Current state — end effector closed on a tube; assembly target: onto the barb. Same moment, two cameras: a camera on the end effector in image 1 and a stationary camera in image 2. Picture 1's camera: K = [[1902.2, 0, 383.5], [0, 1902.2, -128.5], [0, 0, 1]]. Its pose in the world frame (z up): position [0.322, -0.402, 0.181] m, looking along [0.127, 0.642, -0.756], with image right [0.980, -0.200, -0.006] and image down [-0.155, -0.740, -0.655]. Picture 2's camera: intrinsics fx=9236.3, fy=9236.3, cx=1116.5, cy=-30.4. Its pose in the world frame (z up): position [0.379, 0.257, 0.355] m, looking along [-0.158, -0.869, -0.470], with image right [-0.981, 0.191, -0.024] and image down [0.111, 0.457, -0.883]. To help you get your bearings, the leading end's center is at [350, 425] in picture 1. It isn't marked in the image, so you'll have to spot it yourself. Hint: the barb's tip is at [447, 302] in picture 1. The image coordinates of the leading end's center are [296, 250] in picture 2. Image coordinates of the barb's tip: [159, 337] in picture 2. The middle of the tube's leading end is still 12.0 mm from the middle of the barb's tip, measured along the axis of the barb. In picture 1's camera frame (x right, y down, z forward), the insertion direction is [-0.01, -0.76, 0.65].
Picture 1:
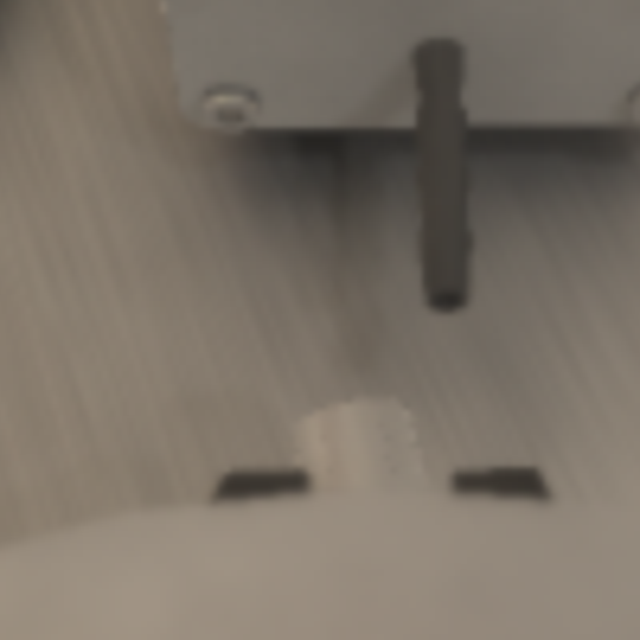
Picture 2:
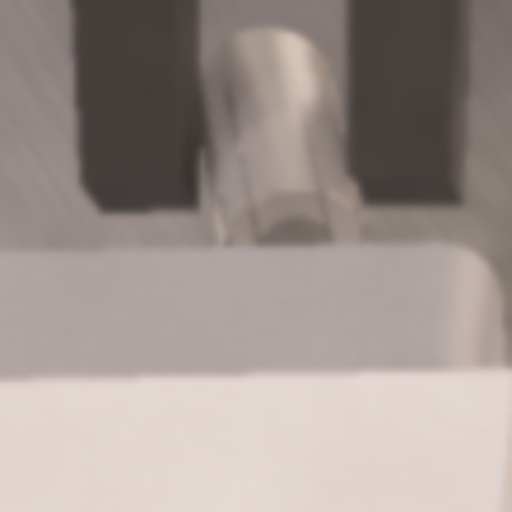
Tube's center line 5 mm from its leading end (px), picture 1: [361, 479]
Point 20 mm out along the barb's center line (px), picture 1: [454, 513]
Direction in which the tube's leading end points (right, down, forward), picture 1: [-0.19, -0.75, 0.64]
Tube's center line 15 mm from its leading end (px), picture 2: [275, 153]
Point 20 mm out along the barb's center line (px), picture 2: [184, 200]
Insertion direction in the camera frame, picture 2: [0.00, 0.47, -0.88]
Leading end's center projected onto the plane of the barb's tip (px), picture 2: [283, 333]
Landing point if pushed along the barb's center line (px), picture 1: [350, 302]
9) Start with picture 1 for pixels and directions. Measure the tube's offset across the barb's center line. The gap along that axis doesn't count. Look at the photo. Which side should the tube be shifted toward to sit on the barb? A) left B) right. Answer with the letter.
B
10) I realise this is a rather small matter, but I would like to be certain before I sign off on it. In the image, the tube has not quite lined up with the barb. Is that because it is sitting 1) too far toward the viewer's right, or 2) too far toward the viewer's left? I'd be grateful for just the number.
2
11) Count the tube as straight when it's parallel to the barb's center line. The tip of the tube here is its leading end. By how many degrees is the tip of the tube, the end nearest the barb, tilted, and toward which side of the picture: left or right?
10° to the left
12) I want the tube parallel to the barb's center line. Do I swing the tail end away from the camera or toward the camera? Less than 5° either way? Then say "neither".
neither
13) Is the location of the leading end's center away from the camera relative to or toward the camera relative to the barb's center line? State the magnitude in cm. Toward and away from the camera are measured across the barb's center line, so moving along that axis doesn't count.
Toward, 0.02 cm
